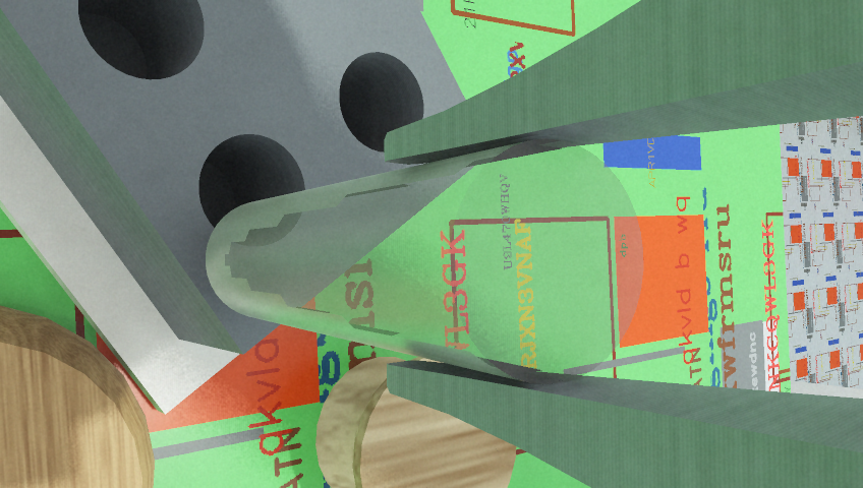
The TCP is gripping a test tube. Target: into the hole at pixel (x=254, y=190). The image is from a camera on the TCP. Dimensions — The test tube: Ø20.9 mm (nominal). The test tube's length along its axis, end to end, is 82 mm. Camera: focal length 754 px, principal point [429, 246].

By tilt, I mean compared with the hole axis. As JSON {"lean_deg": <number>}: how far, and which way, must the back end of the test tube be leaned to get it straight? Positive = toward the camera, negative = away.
{"lean_deg": -6.5}
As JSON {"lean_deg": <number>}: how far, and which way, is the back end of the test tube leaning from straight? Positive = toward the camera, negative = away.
{"lean_deg": 6.5}
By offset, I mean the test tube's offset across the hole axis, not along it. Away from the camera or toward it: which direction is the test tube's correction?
Away from the camera.
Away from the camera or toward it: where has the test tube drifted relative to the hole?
Toward it
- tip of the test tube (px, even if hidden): [263, 259]
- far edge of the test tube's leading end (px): [312, 252]
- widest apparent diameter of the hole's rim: 114 px
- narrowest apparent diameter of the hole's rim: 105 px
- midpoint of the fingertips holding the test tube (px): [397, 262]
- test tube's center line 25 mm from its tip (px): [313, 259]
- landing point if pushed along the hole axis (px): [243, 259]
